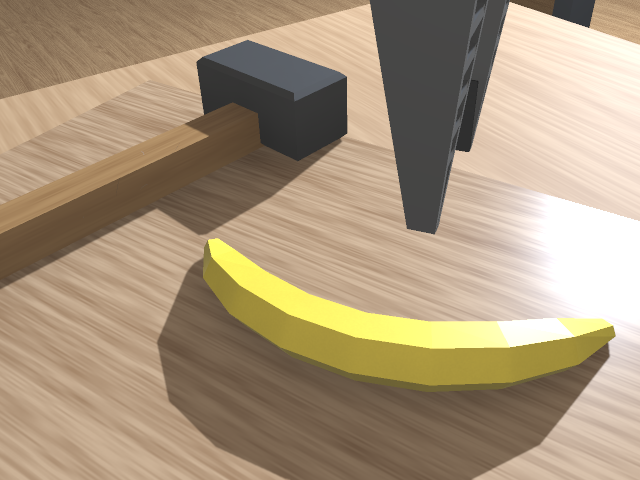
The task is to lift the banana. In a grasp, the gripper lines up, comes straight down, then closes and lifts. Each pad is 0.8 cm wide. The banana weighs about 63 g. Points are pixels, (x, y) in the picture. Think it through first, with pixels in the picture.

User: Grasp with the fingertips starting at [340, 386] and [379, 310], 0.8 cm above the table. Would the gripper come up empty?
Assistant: Way in: clear.
The fingers overlap it by 1.5 cm from their tips.
Width at the pads: 2.6 cm
Once gripped, the pads press on it head-on.
Weight: about 63 g
Center of mass: [369, 328], 1.1 cm horizontally from the middle of where it's gripped
The pads can hold that.
Answer: No.
